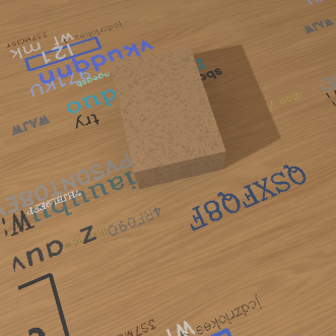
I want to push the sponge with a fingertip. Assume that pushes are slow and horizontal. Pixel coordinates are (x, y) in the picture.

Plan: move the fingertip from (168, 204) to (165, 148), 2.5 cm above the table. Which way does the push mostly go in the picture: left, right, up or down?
up

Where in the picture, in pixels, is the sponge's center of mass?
(165, 114)

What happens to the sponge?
It slides along with almost no turn.
